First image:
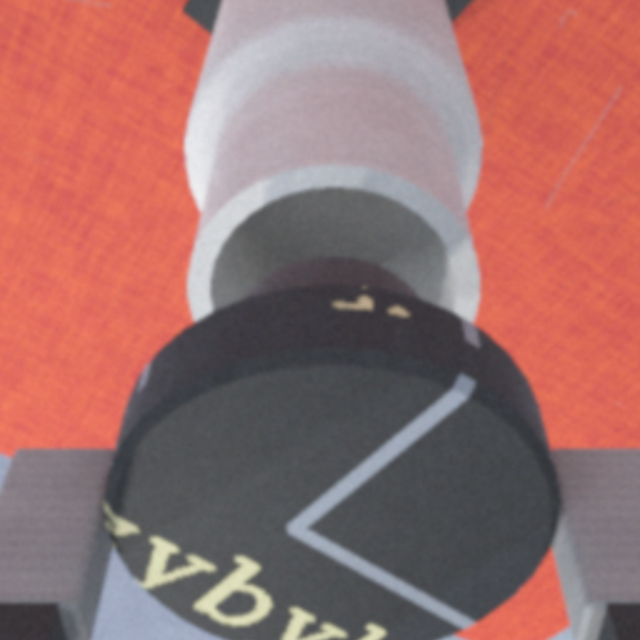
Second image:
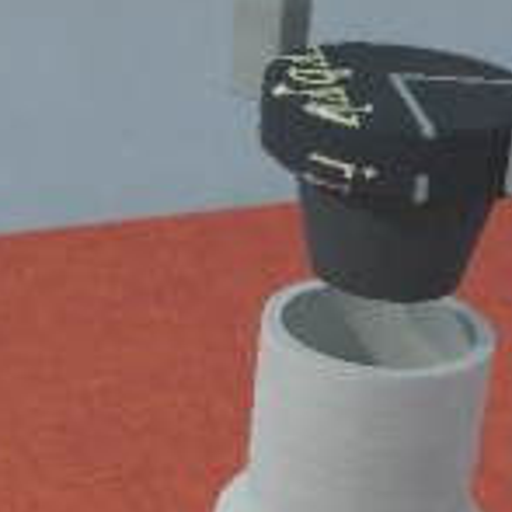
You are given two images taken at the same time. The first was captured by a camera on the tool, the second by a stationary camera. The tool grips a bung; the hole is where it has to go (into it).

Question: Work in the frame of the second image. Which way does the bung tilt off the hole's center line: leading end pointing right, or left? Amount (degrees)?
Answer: 0 degrees
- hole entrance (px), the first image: (334, 297)
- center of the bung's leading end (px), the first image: (332, 341)
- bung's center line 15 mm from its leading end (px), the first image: (332, 428)
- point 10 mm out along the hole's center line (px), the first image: (334, 346)
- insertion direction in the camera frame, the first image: [0.00, -0.63, 0.78]
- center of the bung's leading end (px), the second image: (385, 270)
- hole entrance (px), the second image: (379, 324)
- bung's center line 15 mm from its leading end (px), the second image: (397, 177)
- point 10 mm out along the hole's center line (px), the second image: (387, 264)
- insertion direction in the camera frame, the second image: [-0.11, 0.88, 0.47]
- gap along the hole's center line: 8.9 mm
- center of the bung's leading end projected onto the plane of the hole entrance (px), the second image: (378, 324)
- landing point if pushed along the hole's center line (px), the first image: (332, 297)
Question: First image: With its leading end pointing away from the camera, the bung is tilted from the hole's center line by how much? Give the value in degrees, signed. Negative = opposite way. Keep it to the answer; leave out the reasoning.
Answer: 0
